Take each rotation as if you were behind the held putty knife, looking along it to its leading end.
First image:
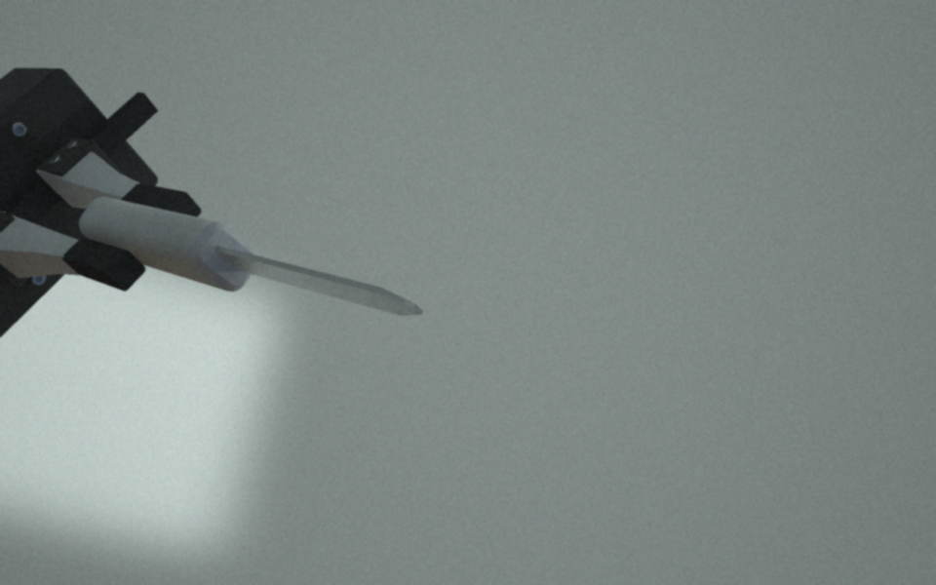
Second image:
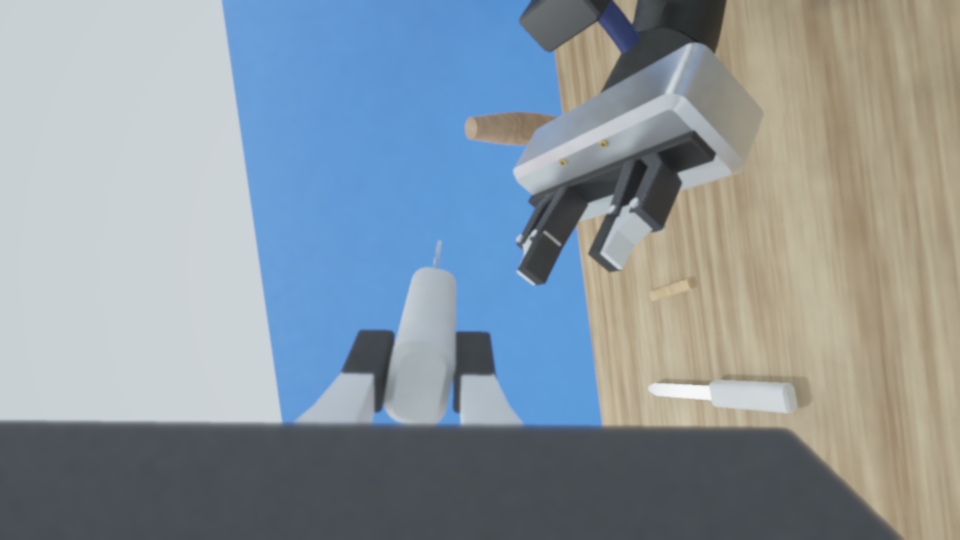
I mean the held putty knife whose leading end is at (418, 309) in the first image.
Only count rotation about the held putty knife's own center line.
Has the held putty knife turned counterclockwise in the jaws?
no

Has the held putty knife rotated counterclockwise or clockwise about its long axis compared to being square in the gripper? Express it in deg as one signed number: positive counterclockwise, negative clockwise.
-10
